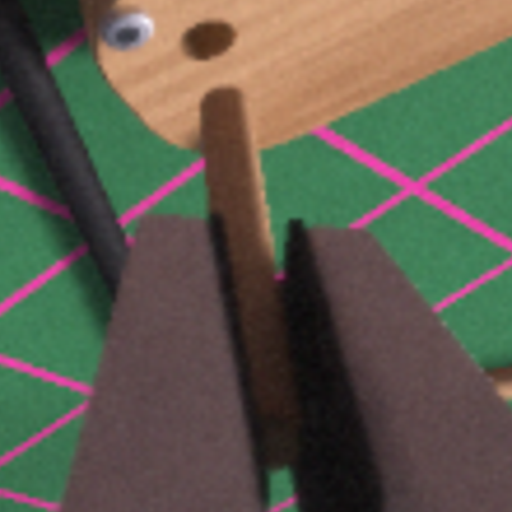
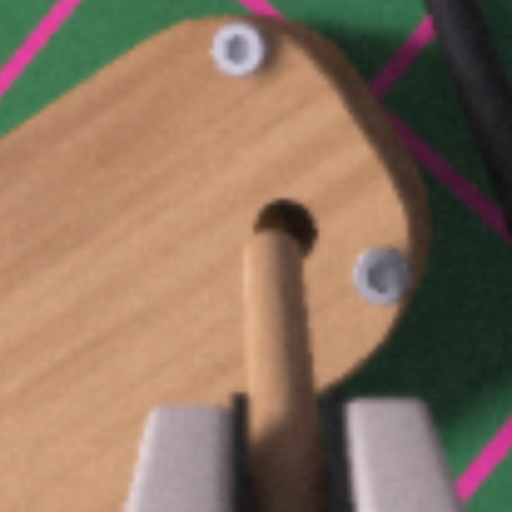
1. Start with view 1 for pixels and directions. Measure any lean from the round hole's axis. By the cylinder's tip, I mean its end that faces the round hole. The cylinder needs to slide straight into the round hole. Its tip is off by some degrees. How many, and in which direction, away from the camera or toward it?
23 degrees, away from the camera.

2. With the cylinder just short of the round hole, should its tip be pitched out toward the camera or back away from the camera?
Out toward the camera

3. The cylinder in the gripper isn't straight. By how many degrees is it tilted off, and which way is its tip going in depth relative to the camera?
23°, tip away from the camera

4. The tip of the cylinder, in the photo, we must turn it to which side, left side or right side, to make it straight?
left

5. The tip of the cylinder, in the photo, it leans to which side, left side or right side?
right

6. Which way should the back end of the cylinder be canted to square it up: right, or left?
It should be canted right.
